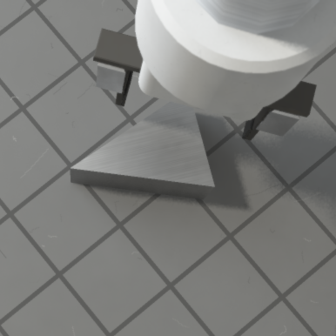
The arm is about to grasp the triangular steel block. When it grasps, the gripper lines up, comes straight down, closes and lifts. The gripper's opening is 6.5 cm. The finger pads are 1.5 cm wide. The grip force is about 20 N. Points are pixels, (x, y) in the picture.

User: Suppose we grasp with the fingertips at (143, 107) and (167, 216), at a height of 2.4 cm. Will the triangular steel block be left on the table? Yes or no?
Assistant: No
